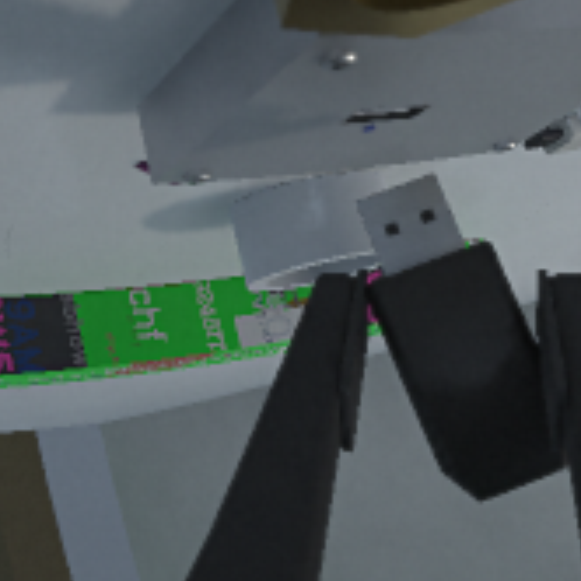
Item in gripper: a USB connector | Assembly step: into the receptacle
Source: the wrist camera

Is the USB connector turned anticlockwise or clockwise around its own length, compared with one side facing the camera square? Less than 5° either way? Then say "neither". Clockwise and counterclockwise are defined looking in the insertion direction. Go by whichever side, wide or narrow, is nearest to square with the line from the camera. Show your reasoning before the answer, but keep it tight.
Across its leading end, its midline runs from (355, 203) to (434, 174)
Square to the camera, that would run from (356, 203) to (434, 173)
So it's rolled about 1° clockwise
Answer: neither
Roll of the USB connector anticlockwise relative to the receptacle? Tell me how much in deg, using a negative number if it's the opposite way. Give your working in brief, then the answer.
Across its leading end, its midline runs from (355, 203) to (434, 174)
Matched to the receptacle, that would run from (361, 197) to (427, 180)
So it's rolled about 35° anticlockwise
Answer: +35
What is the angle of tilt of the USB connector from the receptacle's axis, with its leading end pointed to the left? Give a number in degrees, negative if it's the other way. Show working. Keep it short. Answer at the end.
Leading end at (395, 188)
30 mm back along its center line: (476, 379)
If it were straight, that would be at (456, 385)
The difference has a component of 20.3 px to the right
At about 7.38 px/mm, that's 20.3 / 7.38 = 2.8 mm
Its back end leans asin(2.8 / 30) = 5° that way, so its leading end points to the left
Answer: +5
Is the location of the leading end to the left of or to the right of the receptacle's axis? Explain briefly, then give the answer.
Leading end at (395, 188), receptacle at (386, 114)
Gap along the axis ≈ 11.4 mm
Pushed straight in, it lands at (374, 116)
Its miss has a component of 12.5 px to the left
Scale that way ≈ 6.82 px/mm
Offset = 12.5 / 6.82 = 1.8 mm
Answer: Left
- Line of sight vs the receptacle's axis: 74°
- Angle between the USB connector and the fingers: 58°
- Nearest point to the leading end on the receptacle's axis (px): (408, 186)
